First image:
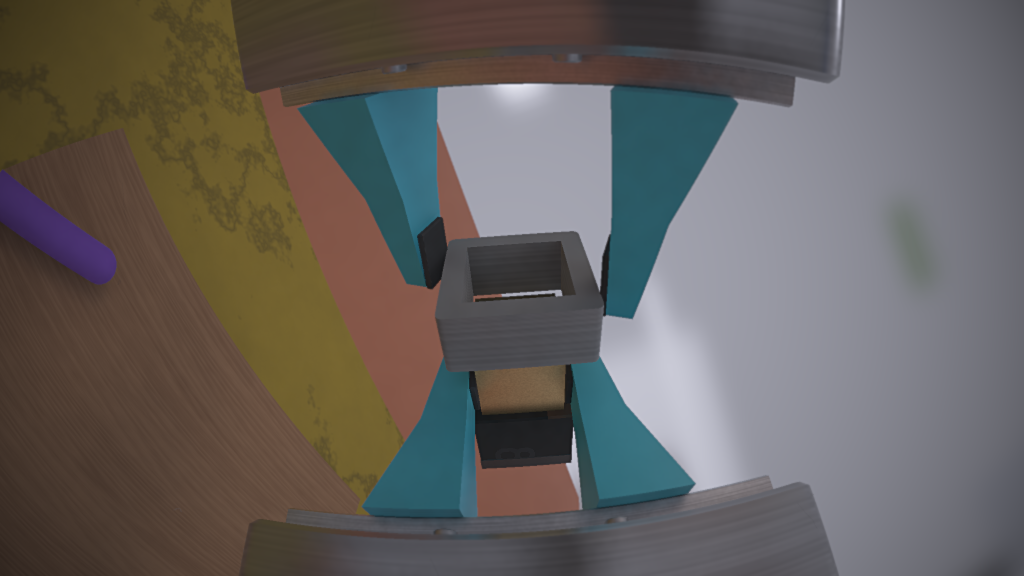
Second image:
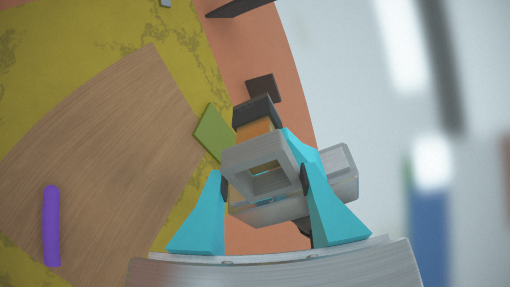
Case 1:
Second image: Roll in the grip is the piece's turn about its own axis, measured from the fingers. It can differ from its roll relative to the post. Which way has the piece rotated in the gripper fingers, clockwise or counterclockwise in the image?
Counterclockwise
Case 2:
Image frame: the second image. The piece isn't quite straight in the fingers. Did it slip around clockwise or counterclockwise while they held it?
It slipped around counterclockwise, 21 degrees.
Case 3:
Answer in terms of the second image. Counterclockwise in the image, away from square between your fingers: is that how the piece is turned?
Yes
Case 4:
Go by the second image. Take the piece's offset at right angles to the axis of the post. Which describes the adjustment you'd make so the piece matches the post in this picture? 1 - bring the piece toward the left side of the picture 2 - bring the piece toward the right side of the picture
1
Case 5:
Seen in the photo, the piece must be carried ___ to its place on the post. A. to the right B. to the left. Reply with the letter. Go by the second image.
B
